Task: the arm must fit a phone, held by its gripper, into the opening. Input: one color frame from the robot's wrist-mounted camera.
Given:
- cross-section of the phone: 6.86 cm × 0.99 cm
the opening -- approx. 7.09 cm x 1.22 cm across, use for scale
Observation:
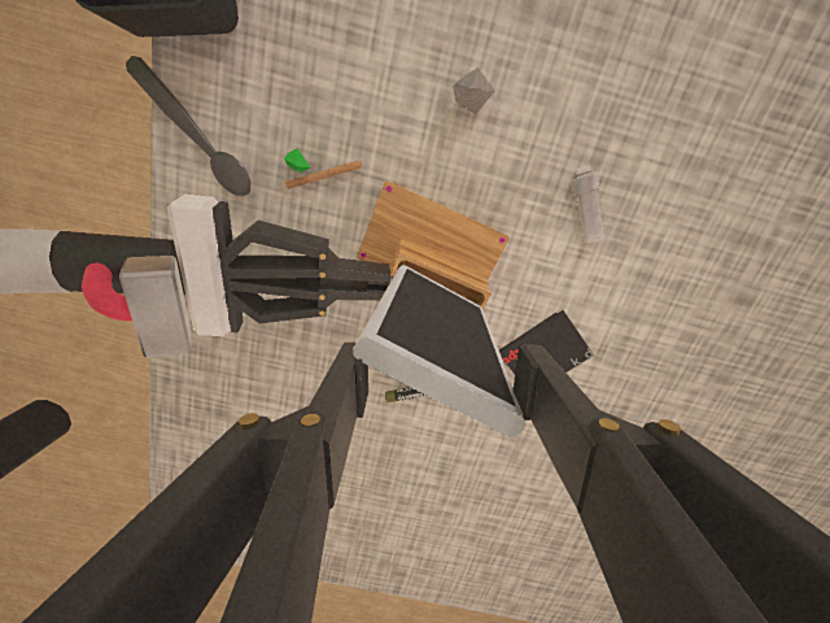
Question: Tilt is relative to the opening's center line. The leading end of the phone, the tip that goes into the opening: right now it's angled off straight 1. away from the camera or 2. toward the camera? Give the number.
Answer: 1
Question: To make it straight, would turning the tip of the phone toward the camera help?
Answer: Yes
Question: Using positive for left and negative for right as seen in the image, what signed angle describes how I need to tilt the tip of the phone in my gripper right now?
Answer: 3°
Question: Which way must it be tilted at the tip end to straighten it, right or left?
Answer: left
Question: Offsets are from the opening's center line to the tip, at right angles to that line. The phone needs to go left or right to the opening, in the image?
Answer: Right
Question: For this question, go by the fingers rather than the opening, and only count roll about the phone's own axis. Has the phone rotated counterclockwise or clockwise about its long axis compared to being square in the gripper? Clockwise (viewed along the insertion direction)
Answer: clockwise
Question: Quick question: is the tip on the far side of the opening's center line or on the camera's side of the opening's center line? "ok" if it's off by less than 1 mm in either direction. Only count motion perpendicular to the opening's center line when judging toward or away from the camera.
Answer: far side
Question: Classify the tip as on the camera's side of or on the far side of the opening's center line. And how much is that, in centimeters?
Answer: far side, 0.2 cm
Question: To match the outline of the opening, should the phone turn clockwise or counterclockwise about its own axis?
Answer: counterclockwise
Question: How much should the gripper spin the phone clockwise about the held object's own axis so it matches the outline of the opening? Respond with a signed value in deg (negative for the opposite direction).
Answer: -5
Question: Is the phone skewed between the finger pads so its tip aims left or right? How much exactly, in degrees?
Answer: right, 4°
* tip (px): [440, 292]
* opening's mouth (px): [441, 284]
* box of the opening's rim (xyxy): [397, 260, 484, 306]
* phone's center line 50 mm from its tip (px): [440, 314]
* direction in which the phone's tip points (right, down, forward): [0.07, -0.31, 0.95]
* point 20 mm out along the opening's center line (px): [443, 291]
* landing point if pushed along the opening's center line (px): [439, 287]
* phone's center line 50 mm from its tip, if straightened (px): [444, 316]
